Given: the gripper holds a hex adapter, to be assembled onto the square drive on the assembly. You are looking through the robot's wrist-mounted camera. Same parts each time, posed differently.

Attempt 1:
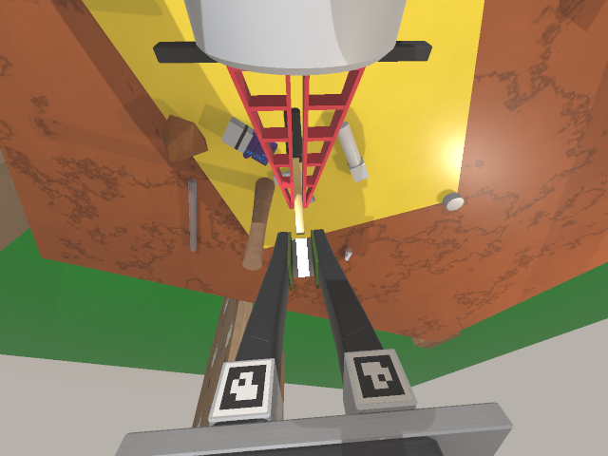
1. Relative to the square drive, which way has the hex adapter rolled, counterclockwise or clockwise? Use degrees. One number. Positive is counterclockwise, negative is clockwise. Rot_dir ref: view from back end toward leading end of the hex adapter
0

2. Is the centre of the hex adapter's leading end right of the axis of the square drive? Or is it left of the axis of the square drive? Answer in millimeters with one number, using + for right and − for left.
0.2
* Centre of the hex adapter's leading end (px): (301, 239)
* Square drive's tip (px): (300, 234)
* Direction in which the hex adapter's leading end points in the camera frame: [-0.08, -0.97, 0.23]

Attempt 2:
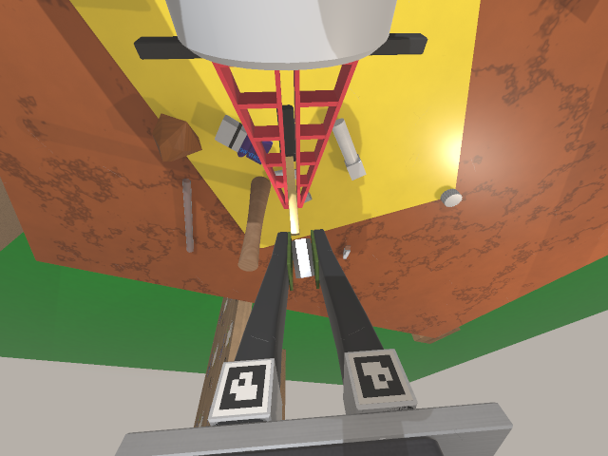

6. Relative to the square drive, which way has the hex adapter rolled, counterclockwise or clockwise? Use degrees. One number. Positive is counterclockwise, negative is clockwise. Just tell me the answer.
0

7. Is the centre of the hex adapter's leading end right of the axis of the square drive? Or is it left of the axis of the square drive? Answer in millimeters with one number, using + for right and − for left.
3.0
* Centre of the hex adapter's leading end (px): (300, 240)
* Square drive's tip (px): (295, 234)
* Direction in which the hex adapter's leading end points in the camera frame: [-0.16, -0.97, 0.16]

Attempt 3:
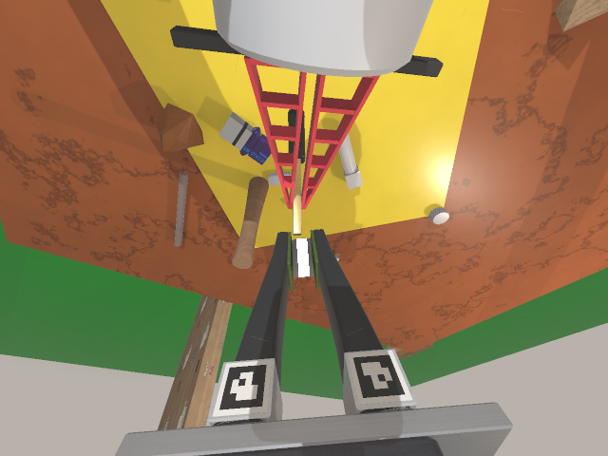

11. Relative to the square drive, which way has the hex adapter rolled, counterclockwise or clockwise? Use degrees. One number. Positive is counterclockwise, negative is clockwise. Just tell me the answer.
2

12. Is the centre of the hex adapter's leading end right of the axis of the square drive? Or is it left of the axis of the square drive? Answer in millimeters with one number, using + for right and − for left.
2.8
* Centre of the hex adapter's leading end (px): (301, 239)
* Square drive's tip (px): (297, 234)
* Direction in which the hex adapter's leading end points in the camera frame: [-0.07, -0.97, 0.23]

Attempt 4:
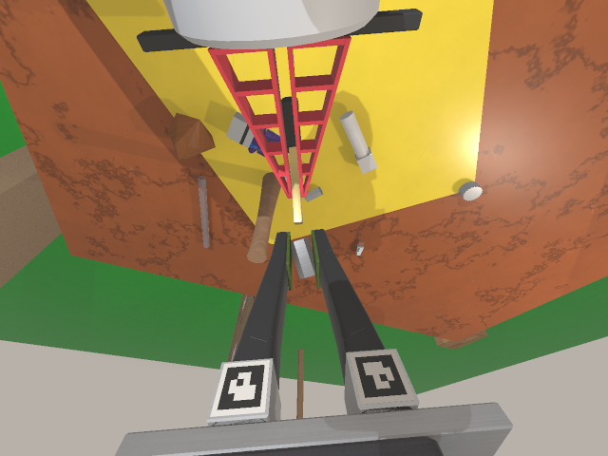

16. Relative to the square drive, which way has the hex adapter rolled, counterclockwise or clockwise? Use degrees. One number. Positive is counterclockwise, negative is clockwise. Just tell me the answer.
-4

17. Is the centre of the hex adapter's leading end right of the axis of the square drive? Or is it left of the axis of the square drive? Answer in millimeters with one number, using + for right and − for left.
-1.0
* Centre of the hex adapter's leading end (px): (298, 240)
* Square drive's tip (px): (298, 223)
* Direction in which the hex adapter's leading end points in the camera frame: [-0.30, -0.95, 0.10]

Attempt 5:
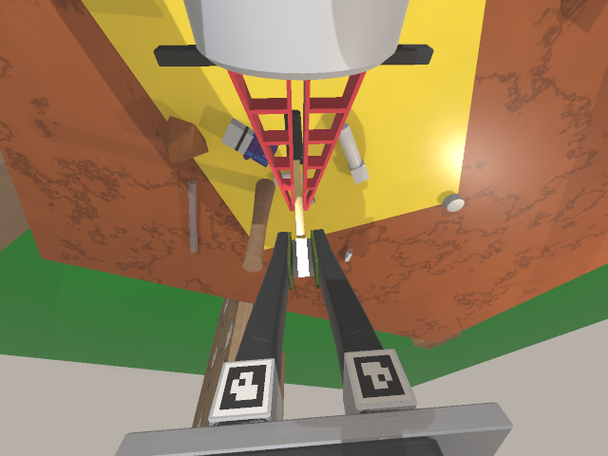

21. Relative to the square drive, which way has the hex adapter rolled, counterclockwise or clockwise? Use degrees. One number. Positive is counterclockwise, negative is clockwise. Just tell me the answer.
0

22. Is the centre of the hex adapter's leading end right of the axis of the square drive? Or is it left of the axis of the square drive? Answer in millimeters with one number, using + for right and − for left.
0.0
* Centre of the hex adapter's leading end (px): (301, 239)
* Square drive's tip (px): (301, 236)
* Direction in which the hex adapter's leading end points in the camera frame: [-0.07, -0.97, 0.23]

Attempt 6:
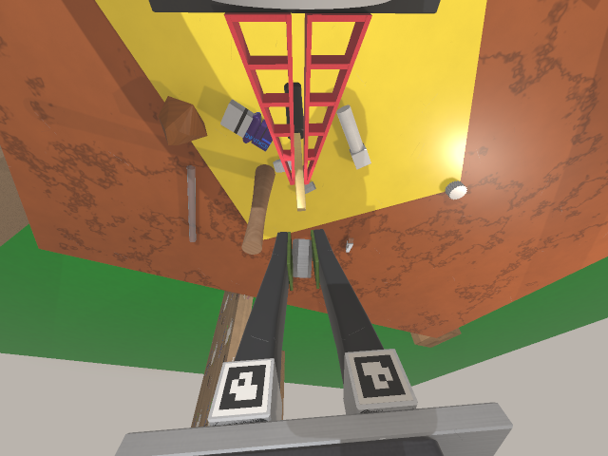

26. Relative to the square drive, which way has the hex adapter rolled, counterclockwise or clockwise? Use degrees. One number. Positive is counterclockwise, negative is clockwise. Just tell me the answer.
-8

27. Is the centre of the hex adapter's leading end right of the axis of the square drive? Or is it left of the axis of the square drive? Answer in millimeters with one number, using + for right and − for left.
-0.7
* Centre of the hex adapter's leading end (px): (302, 239)
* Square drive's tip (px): (301, 210)
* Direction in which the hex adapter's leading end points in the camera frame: [0.05, -0.99, 0.15]

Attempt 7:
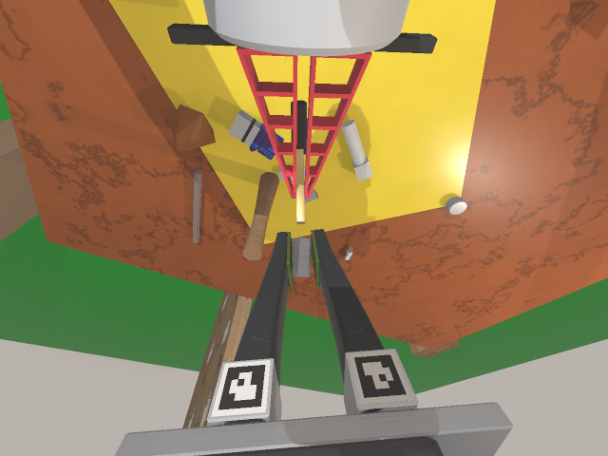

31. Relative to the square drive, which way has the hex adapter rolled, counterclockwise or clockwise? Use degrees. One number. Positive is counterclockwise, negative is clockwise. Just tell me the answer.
-15

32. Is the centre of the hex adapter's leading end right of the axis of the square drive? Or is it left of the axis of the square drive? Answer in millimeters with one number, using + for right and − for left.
1.4
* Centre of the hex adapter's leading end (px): (303, 239)
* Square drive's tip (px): (300, 223)
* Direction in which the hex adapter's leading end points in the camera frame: [0.07, -0.97, 0.25]

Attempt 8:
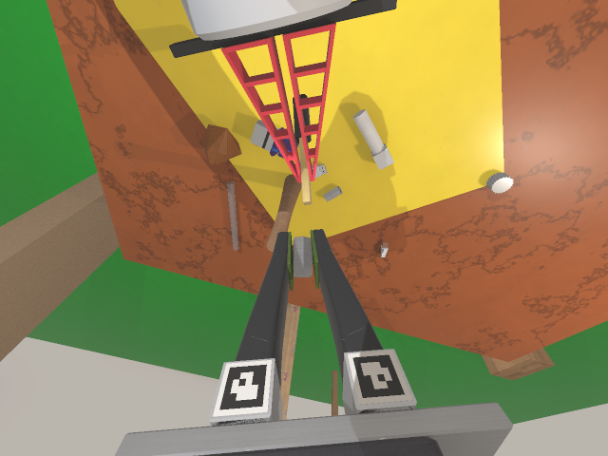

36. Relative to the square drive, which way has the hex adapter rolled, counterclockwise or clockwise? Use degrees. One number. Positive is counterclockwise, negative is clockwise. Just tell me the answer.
9

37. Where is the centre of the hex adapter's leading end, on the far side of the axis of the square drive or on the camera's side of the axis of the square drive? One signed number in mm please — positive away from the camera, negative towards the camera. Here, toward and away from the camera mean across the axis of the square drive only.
-2.8

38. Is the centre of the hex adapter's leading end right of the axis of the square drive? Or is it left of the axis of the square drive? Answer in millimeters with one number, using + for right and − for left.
-5.4
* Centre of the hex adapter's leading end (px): (302, 239)
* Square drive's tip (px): (307, 203)
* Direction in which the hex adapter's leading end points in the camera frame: [0.00, -0.93, 0.36]
